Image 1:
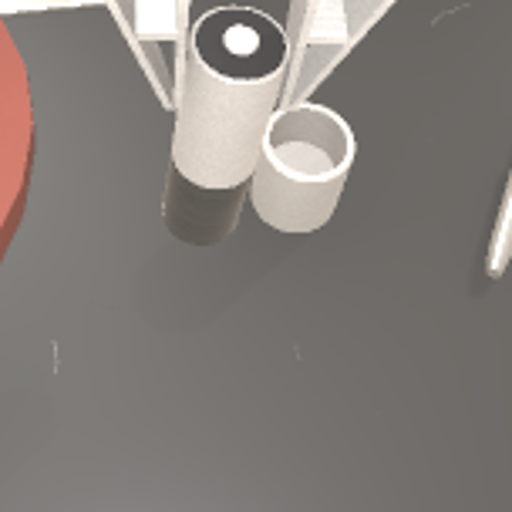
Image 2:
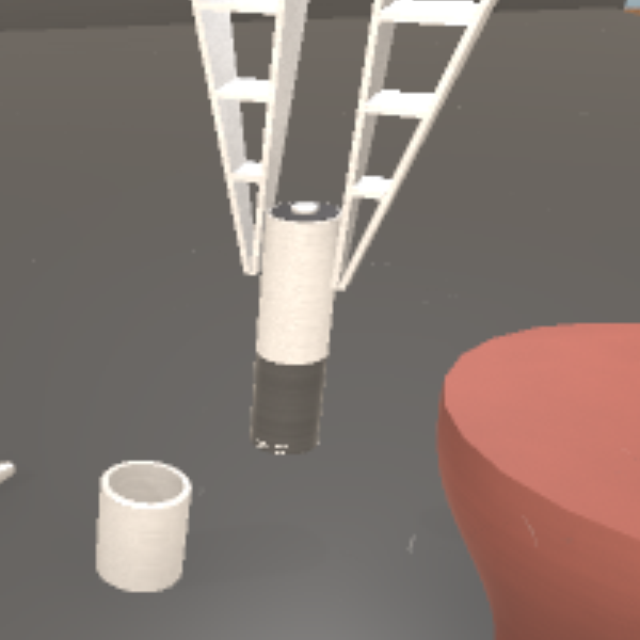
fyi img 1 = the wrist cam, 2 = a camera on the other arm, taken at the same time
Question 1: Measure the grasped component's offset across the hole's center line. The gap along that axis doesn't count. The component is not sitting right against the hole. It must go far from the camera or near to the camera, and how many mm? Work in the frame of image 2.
Near to the camera, by 17.4 mm.

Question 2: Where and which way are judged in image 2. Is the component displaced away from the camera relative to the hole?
Yes
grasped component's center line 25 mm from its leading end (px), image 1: (213, 157)

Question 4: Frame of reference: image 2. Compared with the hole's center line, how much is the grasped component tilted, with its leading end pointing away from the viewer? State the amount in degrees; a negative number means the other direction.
-1
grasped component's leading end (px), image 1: (199, 212)
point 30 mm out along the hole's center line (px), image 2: (154, 386)
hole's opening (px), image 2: (145, 482)
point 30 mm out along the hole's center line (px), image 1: (327, 72)
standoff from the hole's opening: 8.7 mm
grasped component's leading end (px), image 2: (283, 440)
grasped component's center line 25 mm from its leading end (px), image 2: (291, 358)
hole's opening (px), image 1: (308, 140)

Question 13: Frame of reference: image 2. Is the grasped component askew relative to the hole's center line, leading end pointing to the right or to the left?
right

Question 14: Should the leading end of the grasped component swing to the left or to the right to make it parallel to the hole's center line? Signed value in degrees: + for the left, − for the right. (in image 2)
3
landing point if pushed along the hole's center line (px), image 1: (198, 228)
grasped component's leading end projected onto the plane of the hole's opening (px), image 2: (279, 466)

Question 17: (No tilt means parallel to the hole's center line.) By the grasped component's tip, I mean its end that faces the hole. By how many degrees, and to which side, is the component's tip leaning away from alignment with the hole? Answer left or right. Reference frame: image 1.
3 degrees, left

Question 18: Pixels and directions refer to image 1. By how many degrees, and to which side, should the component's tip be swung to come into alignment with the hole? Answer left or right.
3 degrees, right
